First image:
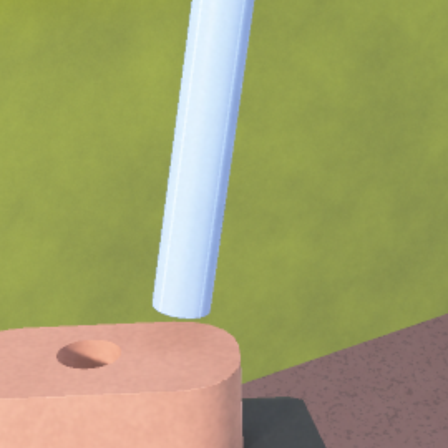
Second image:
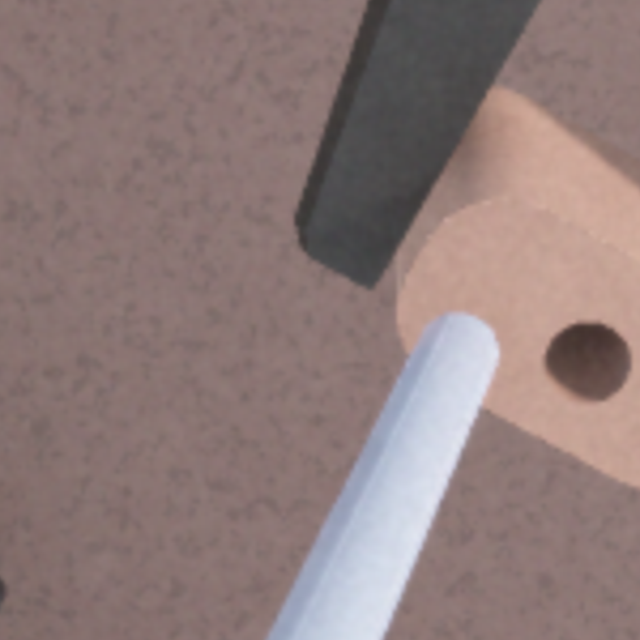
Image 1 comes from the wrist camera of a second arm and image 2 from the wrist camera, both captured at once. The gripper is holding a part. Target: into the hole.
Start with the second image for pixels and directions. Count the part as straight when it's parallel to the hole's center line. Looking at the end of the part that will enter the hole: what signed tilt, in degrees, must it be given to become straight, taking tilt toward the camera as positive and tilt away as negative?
3°
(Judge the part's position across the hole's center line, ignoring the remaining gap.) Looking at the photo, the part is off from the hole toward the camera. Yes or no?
Yes
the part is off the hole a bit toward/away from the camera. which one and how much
toward, 4 mm
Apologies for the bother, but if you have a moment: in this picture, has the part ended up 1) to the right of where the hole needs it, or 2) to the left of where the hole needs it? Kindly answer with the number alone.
2
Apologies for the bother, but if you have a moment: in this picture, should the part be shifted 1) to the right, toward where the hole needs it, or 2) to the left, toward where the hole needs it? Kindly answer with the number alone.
1
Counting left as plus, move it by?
-10 mm
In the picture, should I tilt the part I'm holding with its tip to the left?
Yes
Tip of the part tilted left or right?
Right
